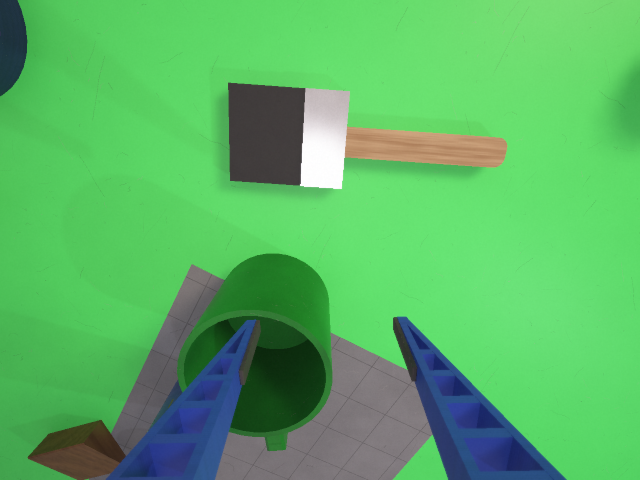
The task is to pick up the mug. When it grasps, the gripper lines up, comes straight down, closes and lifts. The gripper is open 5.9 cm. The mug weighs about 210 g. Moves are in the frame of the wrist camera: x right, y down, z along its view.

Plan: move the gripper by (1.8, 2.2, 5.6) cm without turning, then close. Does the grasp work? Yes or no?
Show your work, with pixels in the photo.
Open fingertips: (305, 338) and (401, 335)
Their height above the table: 4.7 cm
Way in: clear.
The fingers overlap it by 3.1 cm from their tips.
Width at the pads: 0.3 cm
Once gripped, the pads press on it head-on.
Weight: about 210 g
Center of mass: (269, 336), 4.0 cm horizontally from the middle of where it's gripped
The pads can hold that.
Answer: Yes

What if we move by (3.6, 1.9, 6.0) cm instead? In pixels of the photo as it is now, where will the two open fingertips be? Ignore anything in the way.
(334, 331) and (428, 328)

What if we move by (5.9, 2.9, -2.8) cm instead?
(410, 426) and (575, 423)
